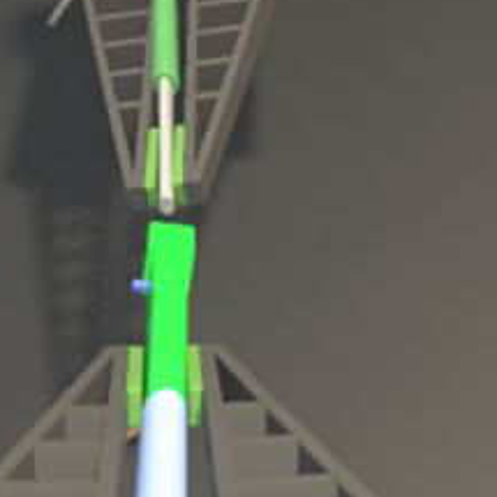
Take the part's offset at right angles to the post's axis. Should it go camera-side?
Yes.
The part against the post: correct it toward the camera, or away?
toward the camera
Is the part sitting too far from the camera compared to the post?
Yes
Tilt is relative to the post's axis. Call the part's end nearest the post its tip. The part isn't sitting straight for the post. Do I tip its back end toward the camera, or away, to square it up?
Away
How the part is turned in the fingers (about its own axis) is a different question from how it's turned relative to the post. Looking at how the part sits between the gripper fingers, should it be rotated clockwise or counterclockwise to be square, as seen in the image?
Counterclockwise
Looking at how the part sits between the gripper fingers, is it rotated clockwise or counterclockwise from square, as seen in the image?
Clockwise
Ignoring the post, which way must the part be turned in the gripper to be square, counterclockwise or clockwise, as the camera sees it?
It must be turned counterclockwise in the gripper.
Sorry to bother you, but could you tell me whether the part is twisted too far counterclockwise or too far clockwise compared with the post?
Clockwise
